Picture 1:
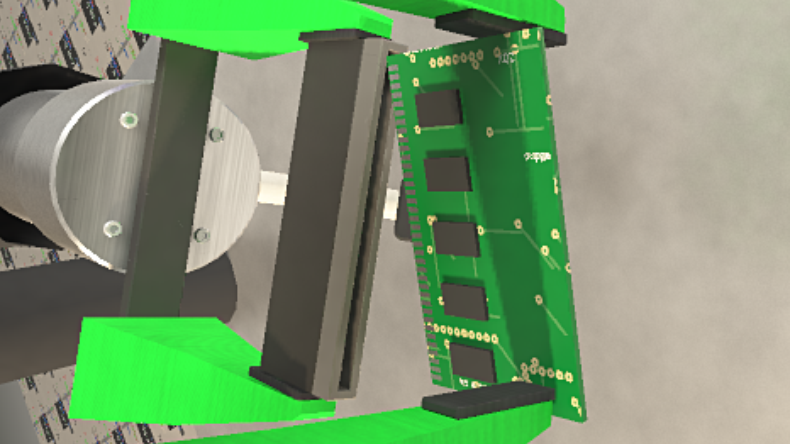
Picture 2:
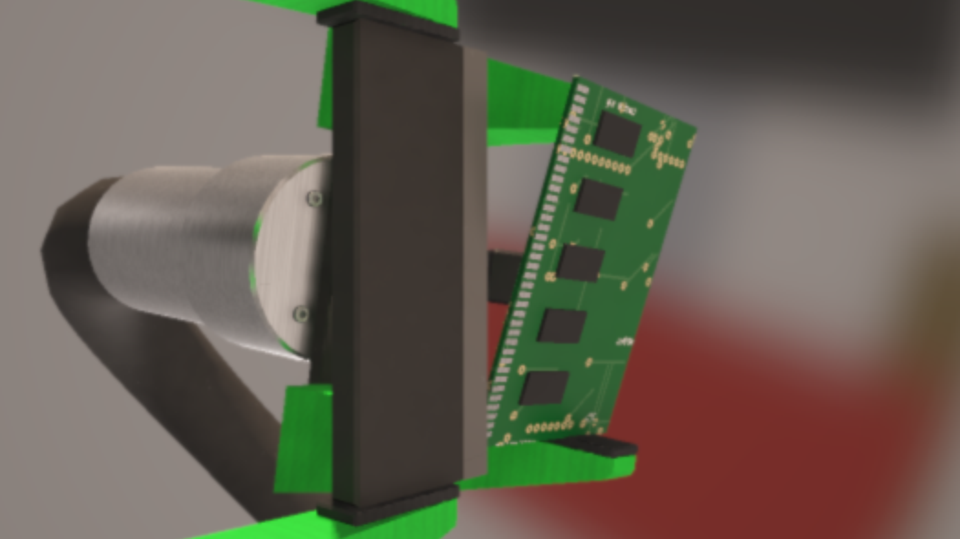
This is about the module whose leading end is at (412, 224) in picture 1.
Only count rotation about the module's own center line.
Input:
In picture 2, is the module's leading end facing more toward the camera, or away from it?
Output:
Toward
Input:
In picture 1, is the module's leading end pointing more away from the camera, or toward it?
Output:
Away
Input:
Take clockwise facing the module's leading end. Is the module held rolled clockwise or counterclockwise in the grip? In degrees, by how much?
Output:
11.9° clockwise
